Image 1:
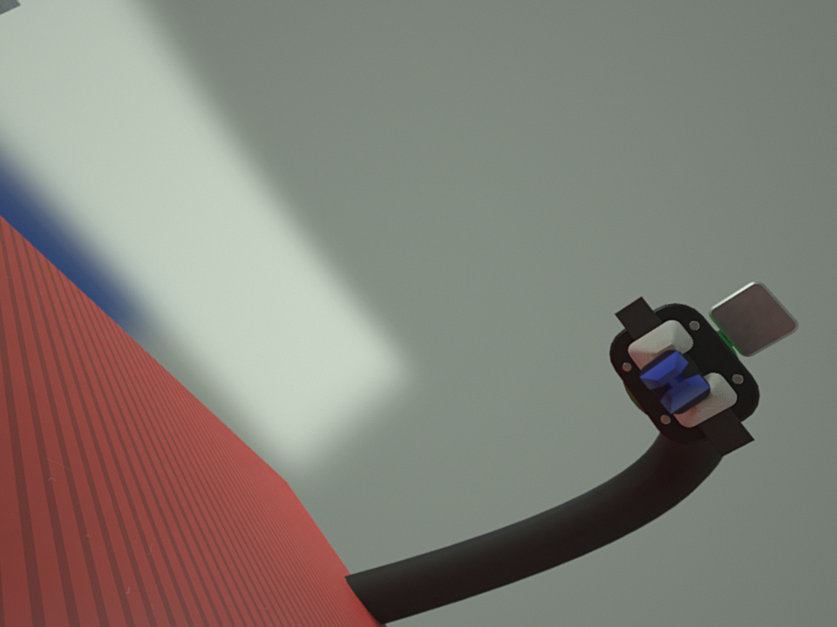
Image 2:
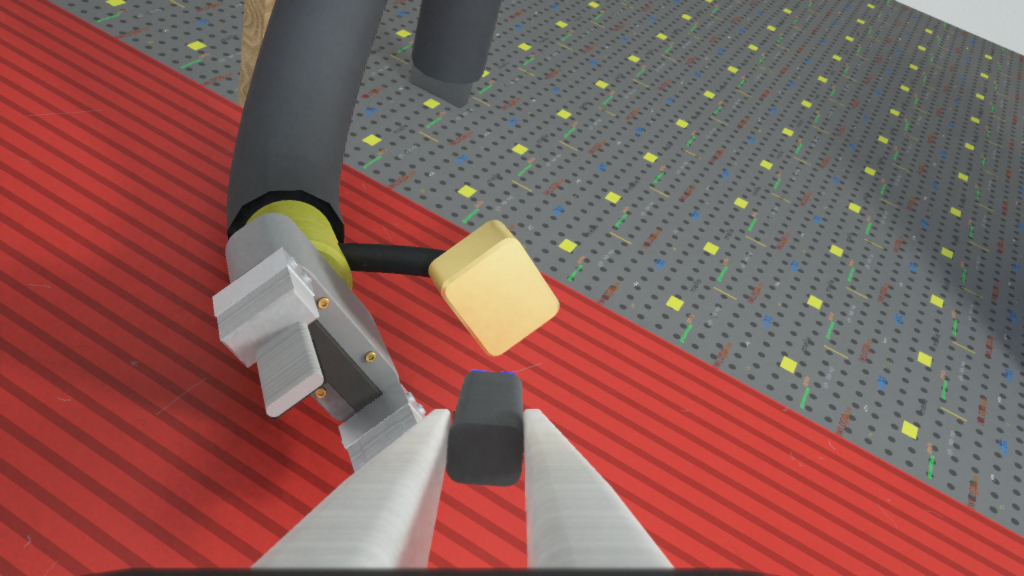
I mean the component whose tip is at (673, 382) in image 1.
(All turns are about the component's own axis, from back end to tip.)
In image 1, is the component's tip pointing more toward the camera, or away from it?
toward
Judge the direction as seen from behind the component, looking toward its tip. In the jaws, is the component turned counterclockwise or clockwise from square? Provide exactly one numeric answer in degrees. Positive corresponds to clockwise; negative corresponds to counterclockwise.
4
